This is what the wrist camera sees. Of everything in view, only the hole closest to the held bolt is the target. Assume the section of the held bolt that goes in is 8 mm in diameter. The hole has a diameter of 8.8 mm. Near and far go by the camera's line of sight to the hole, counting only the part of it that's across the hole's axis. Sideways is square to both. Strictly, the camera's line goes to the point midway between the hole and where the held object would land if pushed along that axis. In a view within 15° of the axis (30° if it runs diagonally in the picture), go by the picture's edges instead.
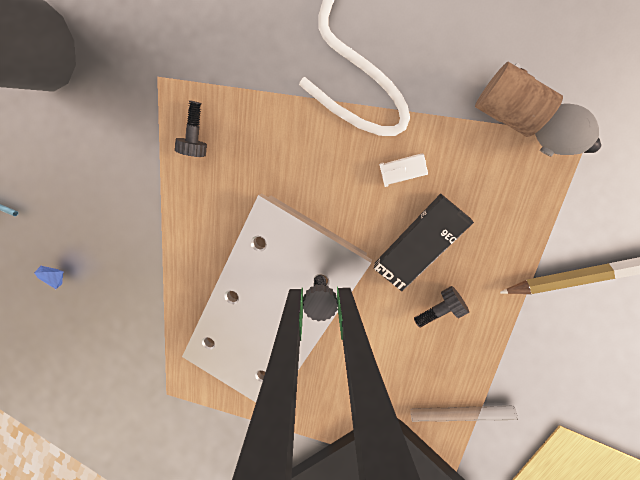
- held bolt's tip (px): (319, 280)
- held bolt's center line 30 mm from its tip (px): (320, 304)
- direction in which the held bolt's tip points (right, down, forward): [-0.01, -0.33, 0.94]
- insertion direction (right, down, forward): [0.22, -0.31, 0.92]
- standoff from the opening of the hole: 6 mm
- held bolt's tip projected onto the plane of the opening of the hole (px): (321, 276)
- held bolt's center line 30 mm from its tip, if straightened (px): (307, 303)
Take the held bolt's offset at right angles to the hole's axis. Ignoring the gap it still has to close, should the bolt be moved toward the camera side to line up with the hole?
No
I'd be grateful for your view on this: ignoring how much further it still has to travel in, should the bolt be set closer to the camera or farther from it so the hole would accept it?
farther
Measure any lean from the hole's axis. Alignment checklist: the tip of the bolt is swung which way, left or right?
left
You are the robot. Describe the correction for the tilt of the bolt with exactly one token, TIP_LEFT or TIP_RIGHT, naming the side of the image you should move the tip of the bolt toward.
TIP_RIGHT
